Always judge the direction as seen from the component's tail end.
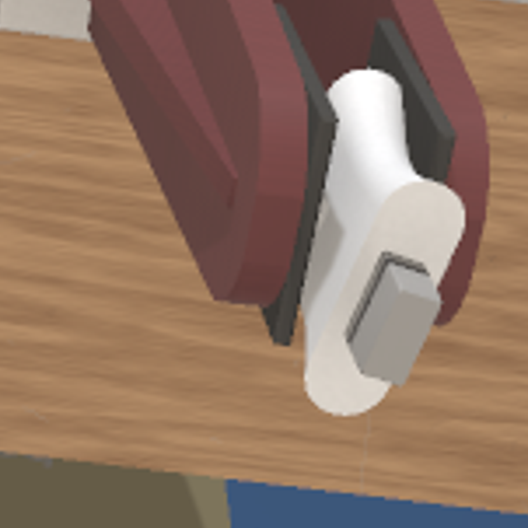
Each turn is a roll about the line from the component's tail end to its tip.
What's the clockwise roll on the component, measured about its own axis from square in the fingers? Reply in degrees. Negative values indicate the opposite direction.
-12
